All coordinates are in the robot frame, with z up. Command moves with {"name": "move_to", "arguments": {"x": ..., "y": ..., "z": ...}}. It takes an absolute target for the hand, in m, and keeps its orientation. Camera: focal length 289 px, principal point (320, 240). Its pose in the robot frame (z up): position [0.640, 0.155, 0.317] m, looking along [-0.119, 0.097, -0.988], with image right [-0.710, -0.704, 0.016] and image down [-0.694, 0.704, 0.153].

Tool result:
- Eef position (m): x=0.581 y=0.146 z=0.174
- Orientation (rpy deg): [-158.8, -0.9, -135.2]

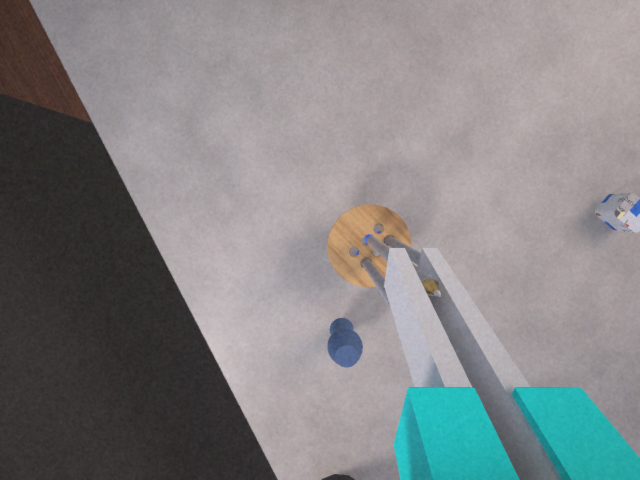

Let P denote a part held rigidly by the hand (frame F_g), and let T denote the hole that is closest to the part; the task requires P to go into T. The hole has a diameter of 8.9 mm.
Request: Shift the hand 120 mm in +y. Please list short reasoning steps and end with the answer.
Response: Now at x=0.581 y=0.146 z=0.174
Move by x=0.000 y=0.120 z=0.000
x: 0.581 + 0.000 = 0.581
y: 0.146 + 0.120 = 0.266
z: 0.174 + 0.000 = 0.174
Final answer: {"name": "move_to", "arguments": {"x": 0.581, "y": 0.266, "z": 0.174}}

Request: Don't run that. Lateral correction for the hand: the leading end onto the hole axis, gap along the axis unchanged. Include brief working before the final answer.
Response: Now at x=0.581 y=0.146 z=0.174
Move by x=-0.002 y=0.003 z=0.000
x: 0.581 - 0.002 = 0.579
y: 0.146 + 0.003 = 0.149
z: 0.174 + 0.000 = 0.174
Final answer: {"name": "move_to", "arguments": {"x": 0.579, "y": 0.149, "z": 0.174}}

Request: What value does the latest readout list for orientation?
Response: [-158.8, -0.9, -135.2]
